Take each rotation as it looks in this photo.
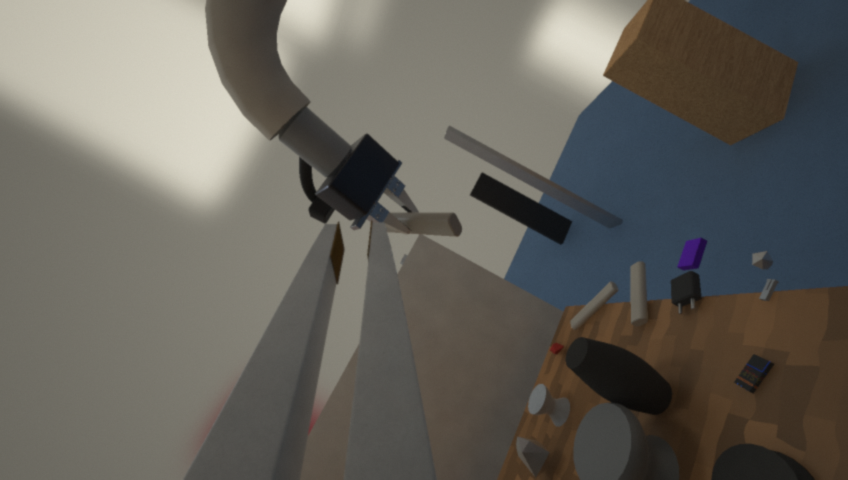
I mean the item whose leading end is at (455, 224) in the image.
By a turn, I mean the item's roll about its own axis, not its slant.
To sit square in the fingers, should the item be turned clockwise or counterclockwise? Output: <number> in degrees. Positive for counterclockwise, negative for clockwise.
12
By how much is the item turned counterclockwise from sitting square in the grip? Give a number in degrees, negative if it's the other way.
-12
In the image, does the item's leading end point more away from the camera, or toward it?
Toward
